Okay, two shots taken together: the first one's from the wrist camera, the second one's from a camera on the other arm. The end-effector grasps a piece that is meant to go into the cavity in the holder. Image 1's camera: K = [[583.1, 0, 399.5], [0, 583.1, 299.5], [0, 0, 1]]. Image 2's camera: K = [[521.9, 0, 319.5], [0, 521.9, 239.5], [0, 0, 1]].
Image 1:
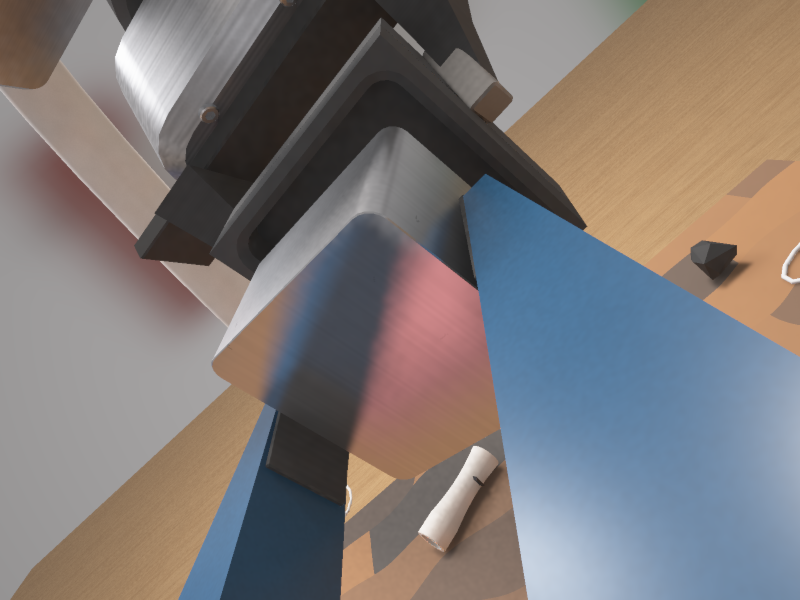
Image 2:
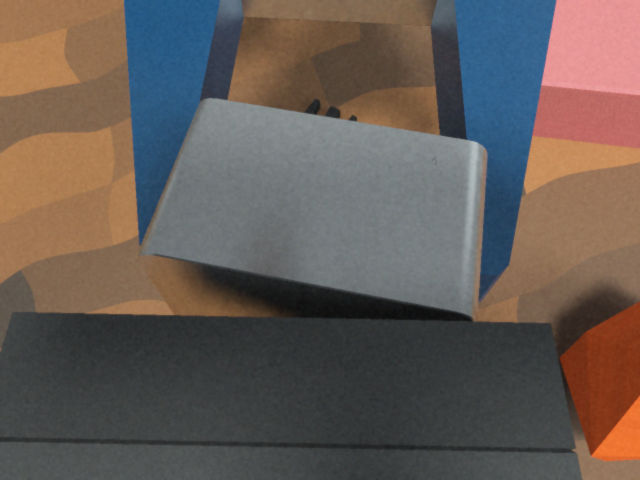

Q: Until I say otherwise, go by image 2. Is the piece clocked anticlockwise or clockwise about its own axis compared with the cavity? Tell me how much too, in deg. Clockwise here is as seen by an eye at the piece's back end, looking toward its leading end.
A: 0°

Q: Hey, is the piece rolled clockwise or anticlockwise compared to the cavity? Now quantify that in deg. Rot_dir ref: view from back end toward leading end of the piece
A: 0°

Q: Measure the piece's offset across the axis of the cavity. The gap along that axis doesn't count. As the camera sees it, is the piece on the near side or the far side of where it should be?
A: the far side

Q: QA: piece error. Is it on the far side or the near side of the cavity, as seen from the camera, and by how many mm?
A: Far side, 3 mm

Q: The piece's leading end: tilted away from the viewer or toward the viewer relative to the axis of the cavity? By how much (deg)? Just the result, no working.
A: away, 1°

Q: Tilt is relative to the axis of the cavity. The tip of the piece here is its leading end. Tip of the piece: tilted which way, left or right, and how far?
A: 10° to the left
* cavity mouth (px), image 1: (397, 240)
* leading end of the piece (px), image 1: (405, 272)
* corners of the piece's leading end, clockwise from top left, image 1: (391, 117), (570, 273), (414, 382), (251, 272)
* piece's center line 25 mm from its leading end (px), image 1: (390, 363)
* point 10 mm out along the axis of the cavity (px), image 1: (397, 263)
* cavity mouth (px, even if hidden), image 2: (291, 380)
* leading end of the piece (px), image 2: (303, 338)
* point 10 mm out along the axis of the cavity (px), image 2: (294, 317)
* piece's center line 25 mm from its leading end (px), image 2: (332, 209)
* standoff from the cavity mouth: 8 mm
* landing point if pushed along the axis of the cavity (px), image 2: (302, 386)
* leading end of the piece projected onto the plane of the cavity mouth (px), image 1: (404, 254)
